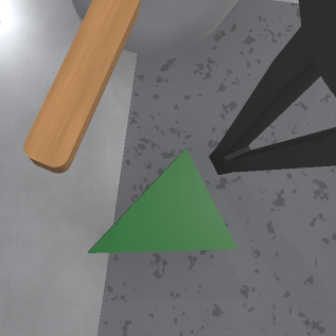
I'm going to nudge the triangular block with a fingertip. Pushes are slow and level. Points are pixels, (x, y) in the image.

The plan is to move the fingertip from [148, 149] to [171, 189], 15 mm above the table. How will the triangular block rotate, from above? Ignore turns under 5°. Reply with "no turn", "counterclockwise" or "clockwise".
clockwise
